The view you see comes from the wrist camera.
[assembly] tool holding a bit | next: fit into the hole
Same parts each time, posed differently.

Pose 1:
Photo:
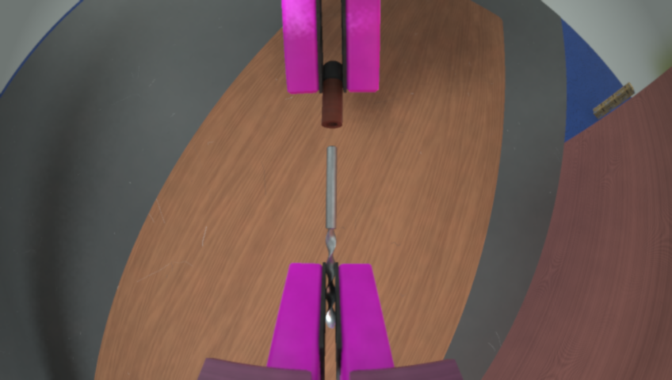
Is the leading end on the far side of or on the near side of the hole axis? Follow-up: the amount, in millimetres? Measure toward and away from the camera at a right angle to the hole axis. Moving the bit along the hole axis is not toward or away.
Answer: Far side, 3.1 mm
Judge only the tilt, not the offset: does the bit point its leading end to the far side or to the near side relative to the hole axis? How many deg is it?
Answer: 0°
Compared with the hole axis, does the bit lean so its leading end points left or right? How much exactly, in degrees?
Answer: 0°
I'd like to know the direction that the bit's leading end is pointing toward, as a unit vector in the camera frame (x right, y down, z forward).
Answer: [0.01, -0.98, 0.18]

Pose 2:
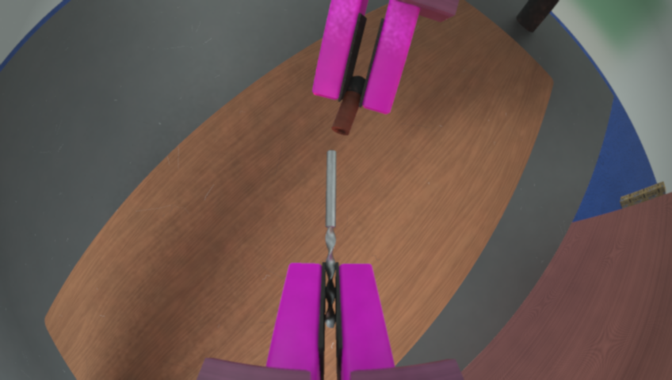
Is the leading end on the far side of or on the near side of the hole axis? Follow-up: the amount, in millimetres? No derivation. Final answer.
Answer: Near side, 2.1 mm
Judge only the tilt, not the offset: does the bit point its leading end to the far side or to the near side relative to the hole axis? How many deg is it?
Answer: Far side, 10°
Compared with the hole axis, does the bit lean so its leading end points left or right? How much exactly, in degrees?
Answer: Left, 18°
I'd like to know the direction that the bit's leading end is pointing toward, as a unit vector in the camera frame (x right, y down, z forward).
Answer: [0.00, -0.95, 0.30]

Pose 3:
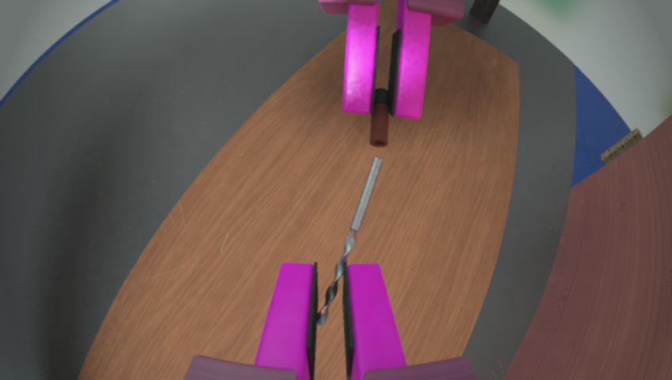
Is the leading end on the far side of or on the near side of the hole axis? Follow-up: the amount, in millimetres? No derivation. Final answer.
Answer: Near side, 1.8 mm
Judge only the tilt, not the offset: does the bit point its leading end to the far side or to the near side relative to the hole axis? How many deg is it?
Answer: Far side, 2°
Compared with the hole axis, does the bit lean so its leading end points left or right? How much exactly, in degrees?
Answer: Right, 14°
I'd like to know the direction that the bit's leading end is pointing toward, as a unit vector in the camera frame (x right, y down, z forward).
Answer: [0.34, -0.89, 0.30]

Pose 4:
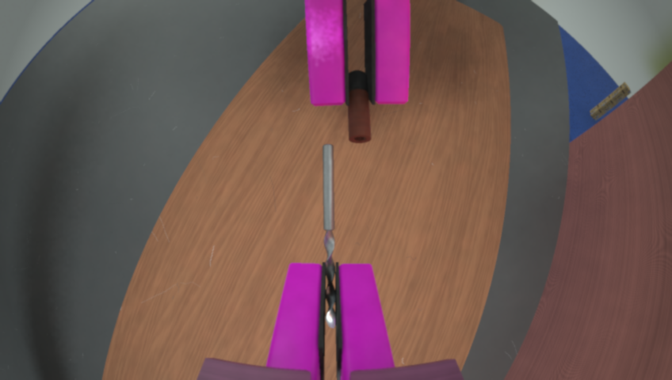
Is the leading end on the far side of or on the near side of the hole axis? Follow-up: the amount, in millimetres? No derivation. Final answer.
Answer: Far side, 3.6 mm
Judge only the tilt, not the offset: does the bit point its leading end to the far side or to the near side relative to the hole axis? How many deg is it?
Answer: Near side, 7°
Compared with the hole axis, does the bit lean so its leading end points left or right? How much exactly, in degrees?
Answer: 0°
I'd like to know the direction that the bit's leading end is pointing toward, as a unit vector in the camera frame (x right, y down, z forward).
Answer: [-0.01, -1.00, 0.10]

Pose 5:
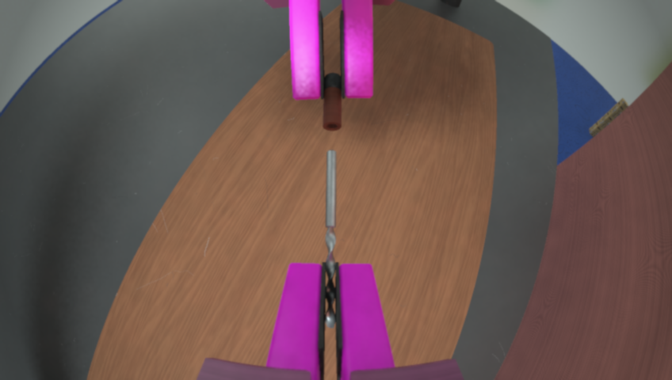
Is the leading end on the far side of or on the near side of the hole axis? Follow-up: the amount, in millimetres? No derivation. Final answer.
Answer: 0.0 mm
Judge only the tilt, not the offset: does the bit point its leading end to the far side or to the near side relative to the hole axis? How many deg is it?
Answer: 0°
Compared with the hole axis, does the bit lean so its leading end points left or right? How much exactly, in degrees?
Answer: 0°
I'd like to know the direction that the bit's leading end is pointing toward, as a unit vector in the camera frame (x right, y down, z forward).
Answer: [0.00, -0.95, 0.30]

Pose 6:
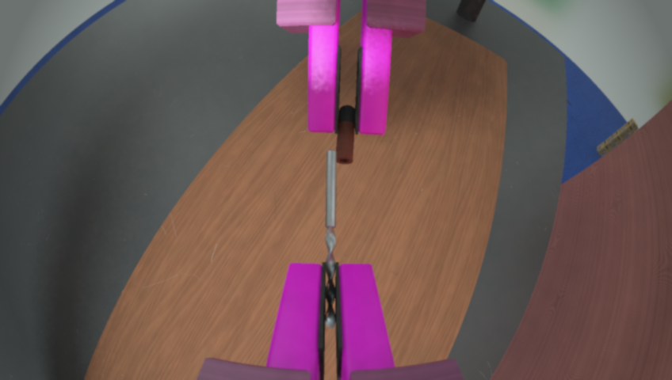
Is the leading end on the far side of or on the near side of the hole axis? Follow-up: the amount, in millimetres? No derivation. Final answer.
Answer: Near side, 8.7 mm
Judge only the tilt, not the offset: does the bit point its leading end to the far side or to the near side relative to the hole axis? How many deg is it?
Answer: 0°
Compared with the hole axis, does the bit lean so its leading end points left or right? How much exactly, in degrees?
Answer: Left, 4°
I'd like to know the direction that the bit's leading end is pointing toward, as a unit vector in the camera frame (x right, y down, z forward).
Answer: [0.00, -0.95, 0.30]

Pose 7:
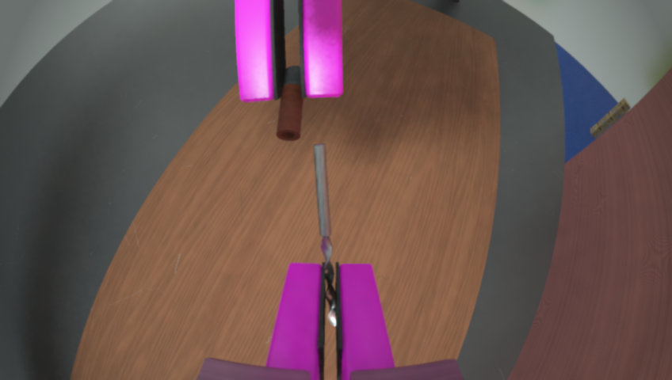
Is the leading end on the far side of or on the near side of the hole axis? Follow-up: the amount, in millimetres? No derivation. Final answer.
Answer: Far side, 0.8 mm
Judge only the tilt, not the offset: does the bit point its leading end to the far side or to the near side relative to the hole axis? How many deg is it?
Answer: Near side, 23°
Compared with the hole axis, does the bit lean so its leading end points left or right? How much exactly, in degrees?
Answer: Left, 7°
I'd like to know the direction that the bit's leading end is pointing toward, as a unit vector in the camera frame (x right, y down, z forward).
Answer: [-0.06, -0.99, -0.10]

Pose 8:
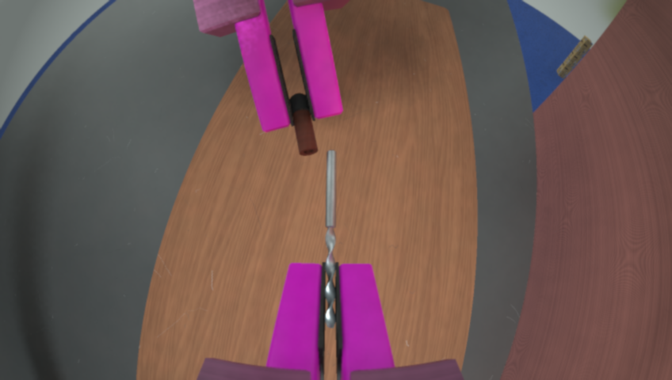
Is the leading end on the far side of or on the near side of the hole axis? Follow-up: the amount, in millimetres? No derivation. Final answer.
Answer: Near side, 1.3 mm
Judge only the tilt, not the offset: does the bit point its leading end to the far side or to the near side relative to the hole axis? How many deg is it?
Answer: Far side, 4°
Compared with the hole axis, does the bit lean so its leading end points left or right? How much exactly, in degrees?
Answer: Right, 13°
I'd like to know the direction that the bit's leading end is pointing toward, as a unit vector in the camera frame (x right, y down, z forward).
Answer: [0.00, -0.95, 0.30]
